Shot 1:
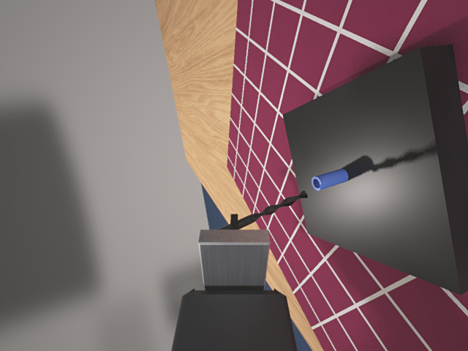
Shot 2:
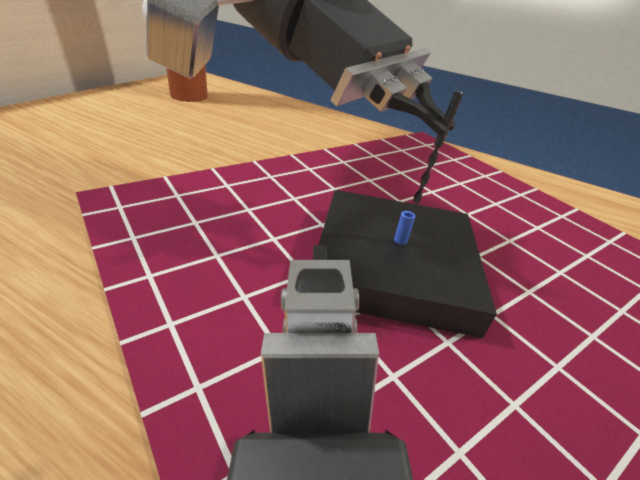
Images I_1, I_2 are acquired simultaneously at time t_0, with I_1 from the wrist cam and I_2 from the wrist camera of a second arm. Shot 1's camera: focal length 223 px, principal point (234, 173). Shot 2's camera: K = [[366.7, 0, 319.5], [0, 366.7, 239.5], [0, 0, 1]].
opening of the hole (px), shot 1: (316, 183)
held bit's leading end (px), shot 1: (305, 193)
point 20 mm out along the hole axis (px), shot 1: (289, 191)
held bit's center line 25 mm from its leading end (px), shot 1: (271, 209)
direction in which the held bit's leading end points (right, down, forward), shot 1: [0.91, -0.37, 0.20]
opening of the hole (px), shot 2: (408, 214)
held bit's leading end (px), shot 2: (415, 202)
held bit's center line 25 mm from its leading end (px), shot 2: (429, 167)
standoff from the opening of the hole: 7.2 mm
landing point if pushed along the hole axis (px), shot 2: (412, 211)
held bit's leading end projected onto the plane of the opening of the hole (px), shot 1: (314, 191)
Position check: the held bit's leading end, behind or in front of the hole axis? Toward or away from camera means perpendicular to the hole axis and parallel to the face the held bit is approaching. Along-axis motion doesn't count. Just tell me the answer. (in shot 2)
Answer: behind
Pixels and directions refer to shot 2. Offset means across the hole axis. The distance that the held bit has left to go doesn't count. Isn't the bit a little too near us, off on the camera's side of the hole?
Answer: No
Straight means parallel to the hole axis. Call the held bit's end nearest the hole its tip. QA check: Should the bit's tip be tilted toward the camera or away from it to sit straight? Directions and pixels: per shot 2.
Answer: The tip should be tilted 9° away from the camera.
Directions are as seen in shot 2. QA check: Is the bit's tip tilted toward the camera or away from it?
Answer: The tip is tilted 9° toward the camera.
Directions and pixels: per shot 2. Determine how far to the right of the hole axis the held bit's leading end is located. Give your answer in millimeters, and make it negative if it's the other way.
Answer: 2.1
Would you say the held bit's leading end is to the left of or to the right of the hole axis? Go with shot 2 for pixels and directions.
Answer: right
